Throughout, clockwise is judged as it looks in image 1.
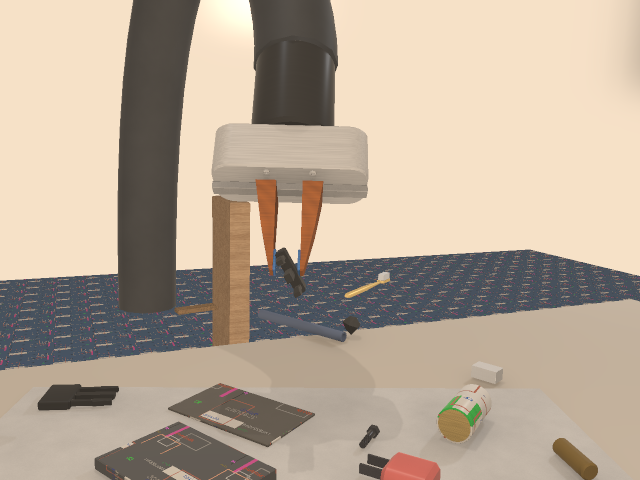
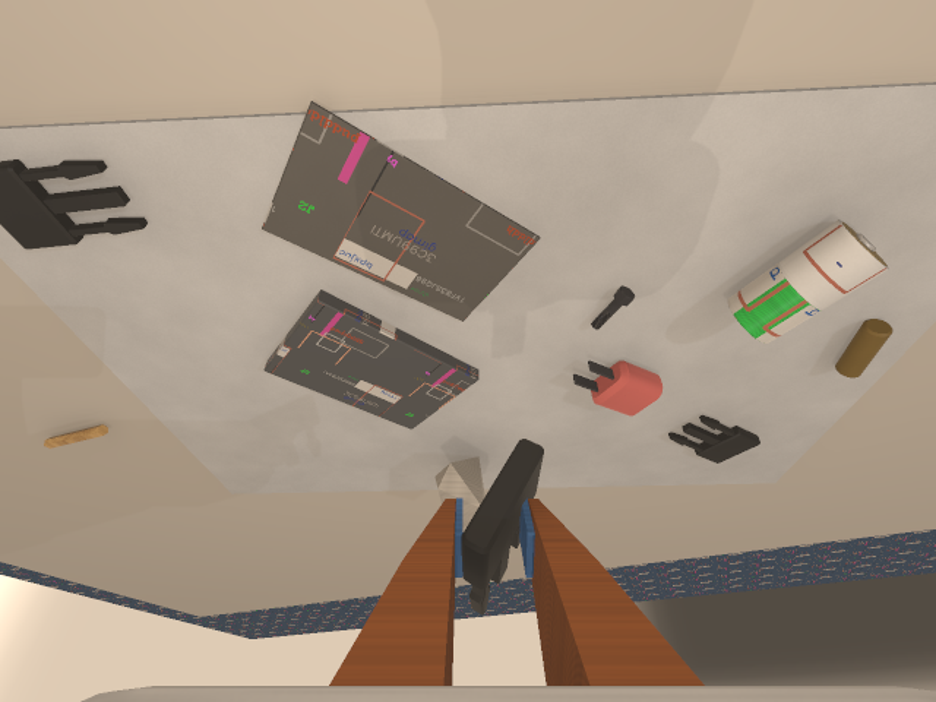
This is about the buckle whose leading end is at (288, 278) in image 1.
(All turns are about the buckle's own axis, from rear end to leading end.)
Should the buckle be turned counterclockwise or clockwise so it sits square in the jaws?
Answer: Clockwise
